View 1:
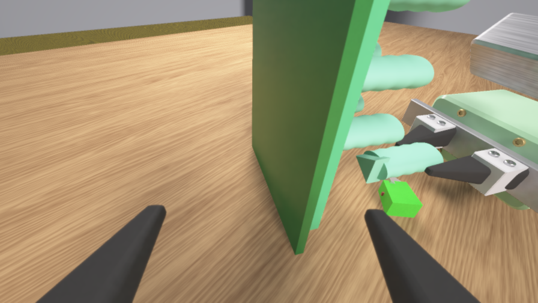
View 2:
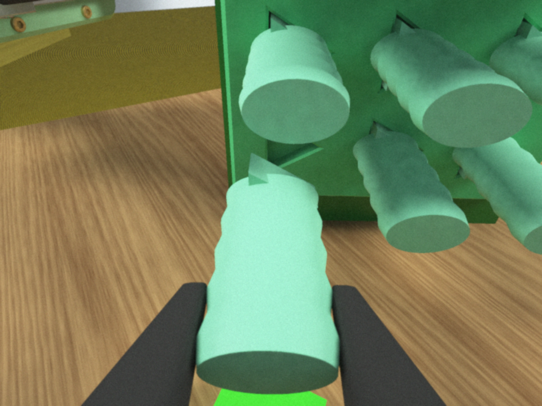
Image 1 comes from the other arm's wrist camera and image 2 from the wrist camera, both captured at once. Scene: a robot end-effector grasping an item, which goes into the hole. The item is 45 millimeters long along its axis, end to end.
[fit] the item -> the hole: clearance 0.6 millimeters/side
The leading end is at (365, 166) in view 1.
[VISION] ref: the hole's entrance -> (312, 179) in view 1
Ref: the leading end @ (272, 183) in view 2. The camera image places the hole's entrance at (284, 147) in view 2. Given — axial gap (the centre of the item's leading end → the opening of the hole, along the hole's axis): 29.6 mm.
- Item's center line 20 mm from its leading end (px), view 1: (395, 161)
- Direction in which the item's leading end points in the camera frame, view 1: [-0.96, 0.14, -0.24]
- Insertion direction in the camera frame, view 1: [-0.96, 0.14, -0.26]
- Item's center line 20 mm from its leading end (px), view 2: (271, 242)
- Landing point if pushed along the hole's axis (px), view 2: (273, 128)
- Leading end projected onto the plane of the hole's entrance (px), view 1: (317, 175)
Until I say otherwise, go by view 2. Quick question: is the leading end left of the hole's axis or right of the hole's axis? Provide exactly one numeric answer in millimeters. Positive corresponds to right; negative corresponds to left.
-3.4
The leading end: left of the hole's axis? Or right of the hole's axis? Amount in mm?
3.4 mm left
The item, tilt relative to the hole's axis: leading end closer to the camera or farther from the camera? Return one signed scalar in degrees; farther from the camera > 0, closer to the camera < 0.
1
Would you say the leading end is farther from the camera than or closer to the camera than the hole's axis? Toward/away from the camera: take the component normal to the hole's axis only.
Closer
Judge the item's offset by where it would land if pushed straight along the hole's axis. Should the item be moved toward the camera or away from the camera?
away from the camera
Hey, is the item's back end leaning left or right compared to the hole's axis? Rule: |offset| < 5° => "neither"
neither
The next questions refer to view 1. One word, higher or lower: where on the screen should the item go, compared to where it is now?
lower
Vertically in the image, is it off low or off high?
High
